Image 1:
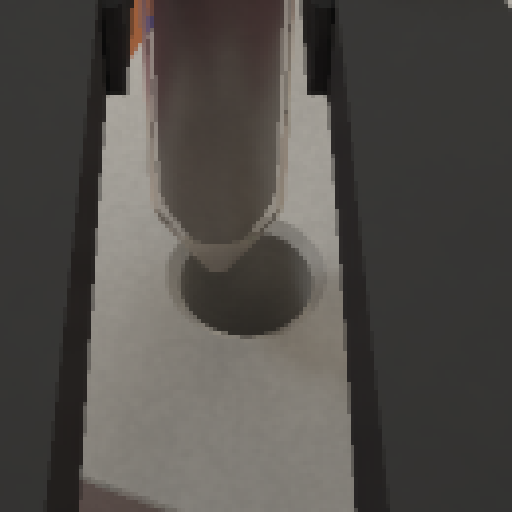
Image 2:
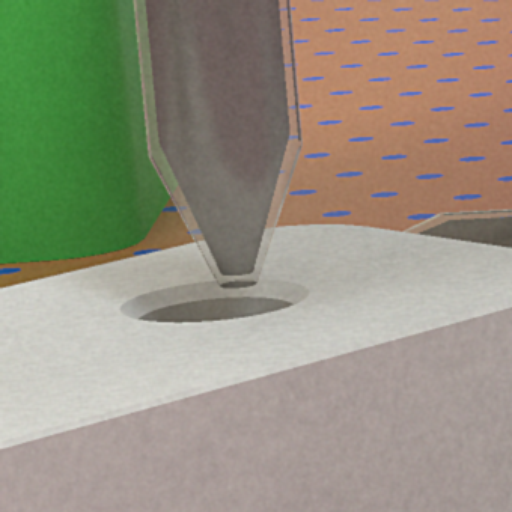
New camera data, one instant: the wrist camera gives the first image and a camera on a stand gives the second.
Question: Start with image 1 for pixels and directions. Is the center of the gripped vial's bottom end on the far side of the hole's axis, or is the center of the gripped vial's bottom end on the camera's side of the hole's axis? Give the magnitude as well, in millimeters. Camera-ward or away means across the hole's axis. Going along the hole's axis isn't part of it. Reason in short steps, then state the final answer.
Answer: Image 1: lower end at [217, 259], hole at [246, 275]
Image 2: lower end at [238, 284], hole at [215, 300]
Let g be the gap along the axis, d the offset away from image 1's camera, and s the offset to the right in image 1
s ≈ -2.3 mm
In image 1 it looks 1.2 mm out along the axis: 0.58 g + 0.81 d + 0.01 s = 1.2
In image 2 it looks 0.9 mm out along the axis: 0.98 g - 0.18 d + 0.11 s = 0.9
Solving: g = 1.3 mm, d = 0.6 mm
=> 0.6 mm to the far side
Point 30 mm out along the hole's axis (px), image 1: [252, 4]
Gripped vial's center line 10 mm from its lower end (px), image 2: [224, 133]
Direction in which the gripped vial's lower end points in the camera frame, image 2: [0.05, 0.97, 0.25]
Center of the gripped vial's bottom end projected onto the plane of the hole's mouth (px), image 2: [240, 303]
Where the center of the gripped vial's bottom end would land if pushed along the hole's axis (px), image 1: [217, 269]

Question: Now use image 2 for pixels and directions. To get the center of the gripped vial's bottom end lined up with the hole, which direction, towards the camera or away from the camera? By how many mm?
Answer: 1.7 mm away

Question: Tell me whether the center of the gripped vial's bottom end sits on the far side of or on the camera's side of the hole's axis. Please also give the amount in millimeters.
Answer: 1.7 mm to the camera's side
